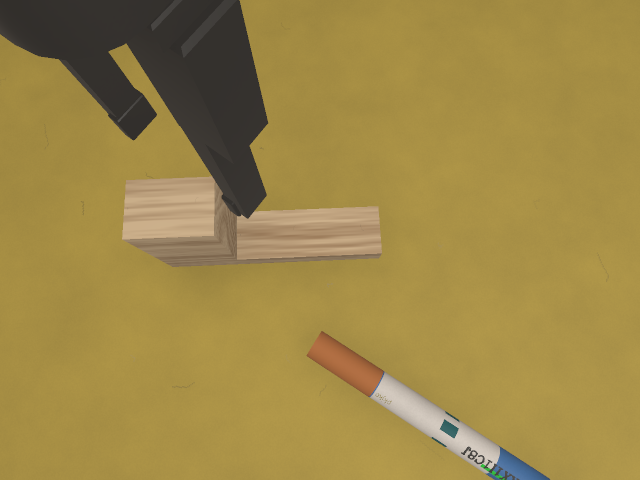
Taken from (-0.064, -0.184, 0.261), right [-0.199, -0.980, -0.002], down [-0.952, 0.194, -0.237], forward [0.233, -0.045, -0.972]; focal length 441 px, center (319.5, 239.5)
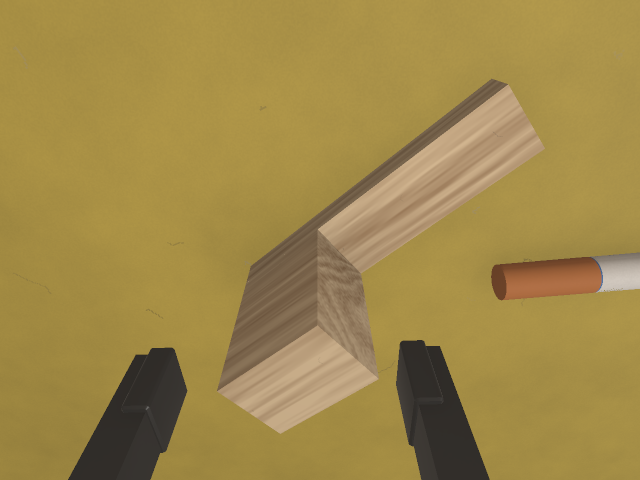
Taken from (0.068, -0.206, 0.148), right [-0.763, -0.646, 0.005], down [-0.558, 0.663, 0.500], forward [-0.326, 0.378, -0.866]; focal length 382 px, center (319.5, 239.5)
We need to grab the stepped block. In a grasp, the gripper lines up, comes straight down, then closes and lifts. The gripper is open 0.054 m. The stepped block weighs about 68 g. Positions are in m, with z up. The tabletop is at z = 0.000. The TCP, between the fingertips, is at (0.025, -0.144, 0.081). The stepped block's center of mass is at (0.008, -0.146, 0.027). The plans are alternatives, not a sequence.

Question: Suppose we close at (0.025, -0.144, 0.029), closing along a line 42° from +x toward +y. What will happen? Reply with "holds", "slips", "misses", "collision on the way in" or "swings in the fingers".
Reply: slips

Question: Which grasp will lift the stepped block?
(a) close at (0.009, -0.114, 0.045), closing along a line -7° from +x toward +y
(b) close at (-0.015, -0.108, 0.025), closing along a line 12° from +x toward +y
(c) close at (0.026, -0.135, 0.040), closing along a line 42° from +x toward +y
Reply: (a)

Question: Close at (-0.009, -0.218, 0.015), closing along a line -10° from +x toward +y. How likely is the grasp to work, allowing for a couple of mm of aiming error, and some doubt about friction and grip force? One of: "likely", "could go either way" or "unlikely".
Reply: could go either way

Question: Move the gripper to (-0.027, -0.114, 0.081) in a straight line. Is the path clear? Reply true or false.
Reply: true

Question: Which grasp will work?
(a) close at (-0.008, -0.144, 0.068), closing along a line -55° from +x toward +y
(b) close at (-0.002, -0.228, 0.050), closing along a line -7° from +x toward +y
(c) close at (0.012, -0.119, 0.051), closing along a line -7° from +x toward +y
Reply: (c)

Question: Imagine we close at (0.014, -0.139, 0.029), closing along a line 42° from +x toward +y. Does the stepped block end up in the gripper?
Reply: No

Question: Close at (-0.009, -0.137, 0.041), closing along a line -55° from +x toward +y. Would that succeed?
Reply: No

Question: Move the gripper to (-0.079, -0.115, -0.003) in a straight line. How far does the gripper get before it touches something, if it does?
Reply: About 0.019 m
